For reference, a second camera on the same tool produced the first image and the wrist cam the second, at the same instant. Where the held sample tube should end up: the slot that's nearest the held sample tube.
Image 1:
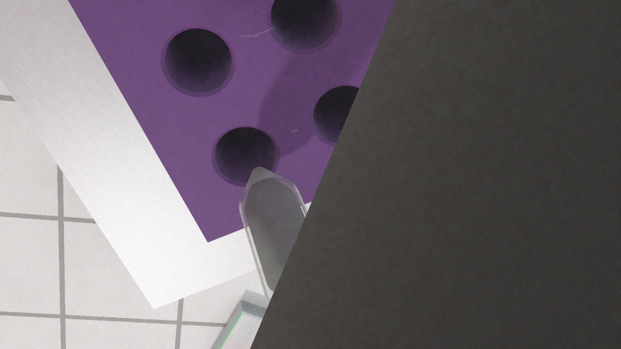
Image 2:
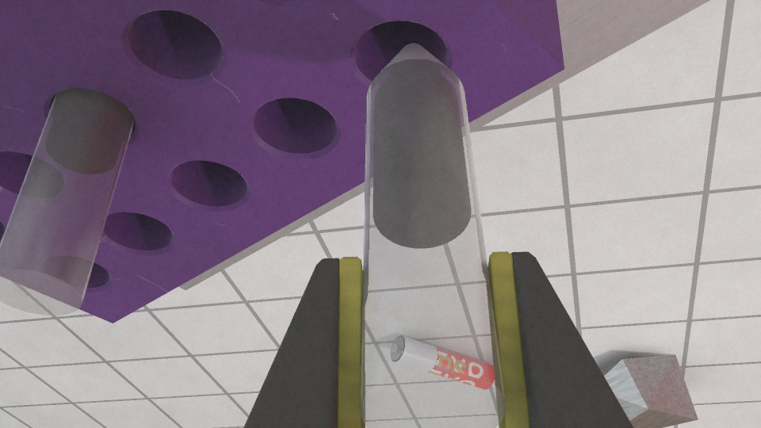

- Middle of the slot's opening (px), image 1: [245, 156]
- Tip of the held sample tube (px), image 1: [258, 172]
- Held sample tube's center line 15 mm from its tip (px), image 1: [275, 217]
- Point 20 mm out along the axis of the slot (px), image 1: [247, 206]
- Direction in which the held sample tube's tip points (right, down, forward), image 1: [-0.26, -0.55, 0.80]
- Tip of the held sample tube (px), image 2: [413, 53]
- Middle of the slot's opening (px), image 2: [400, 60]
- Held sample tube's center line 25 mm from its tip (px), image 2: [420, 178]
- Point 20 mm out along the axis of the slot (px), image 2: [396, 176]
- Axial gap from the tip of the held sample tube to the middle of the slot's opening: 2.1 mm
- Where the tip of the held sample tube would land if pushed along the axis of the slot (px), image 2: [413, 41]
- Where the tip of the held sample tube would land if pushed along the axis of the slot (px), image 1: [258, 168]
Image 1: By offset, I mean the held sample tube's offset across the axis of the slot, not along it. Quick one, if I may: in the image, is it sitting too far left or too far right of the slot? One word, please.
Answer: right
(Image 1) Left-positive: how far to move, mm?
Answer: 2.5 mm
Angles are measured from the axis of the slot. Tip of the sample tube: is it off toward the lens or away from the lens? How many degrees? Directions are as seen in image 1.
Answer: Toward the lens, 7°
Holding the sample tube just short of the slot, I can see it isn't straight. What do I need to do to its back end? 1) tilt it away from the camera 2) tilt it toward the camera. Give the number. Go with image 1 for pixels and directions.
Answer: 2
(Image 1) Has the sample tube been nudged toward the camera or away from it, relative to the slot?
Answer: Away from it
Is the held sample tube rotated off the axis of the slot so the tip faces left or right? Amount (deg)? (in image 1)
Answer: 10° left
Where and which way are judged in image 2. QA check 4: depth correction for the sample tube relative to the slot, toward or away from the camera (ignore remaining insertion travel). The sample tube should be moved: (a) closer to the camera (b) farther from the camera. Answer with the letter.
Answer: b
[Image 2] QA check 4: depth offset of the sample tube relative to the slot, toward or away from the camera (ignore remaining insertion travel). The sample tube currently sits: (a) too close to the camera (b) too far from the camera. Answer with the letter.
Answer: a
